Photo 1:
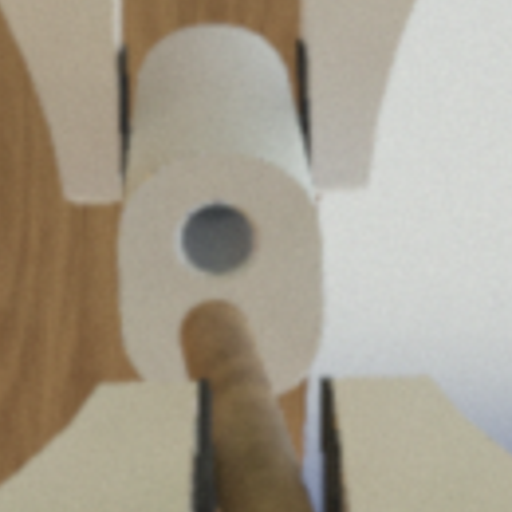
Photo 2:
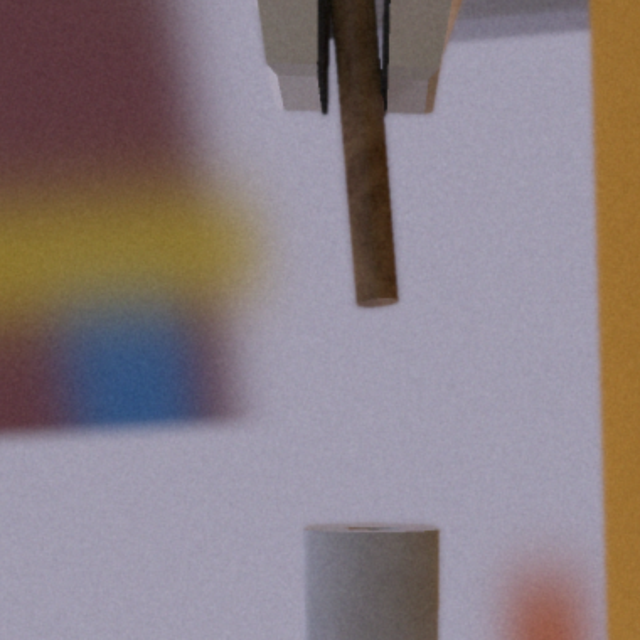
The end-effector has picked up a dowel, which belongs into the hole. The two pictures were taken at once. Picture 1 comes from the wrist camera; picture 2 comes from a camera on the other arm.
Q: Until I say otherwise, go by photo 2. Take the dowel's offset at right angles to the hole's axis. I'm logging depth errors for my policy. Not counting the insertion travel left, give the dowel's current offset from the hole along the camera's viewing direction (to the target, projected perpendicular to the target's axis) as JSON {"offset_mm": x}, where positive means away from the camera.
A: {"offset_mm": -1.4}
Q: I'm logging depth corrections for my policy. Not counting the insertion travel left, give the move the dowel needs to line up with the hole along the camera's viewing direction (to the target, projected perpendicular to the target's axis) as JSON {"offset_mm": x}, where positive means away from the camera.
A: {"offset_mm": 1.4}
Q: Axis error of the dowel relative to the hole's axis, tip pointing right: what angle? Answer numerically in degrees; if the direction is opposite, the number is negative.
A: 5
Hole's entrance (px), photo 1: (217, 241)
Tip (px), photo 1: (215, 334)
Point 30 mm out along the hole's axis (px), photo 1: (223, 369)
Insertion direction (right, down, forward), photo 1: [-0.02, -0.20, 0.98]
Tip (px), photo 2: (377, 303)
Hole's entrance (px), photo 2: (373, 528)
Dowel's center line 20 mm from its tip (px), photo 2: (363, 124)
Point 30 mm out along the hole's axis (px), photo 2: (373, 278)
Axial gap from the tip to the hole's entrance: 0.0269 m
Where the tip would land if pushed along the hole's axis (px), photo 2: (377, 529)
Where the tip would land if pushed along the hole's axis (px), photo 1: (210, 224)
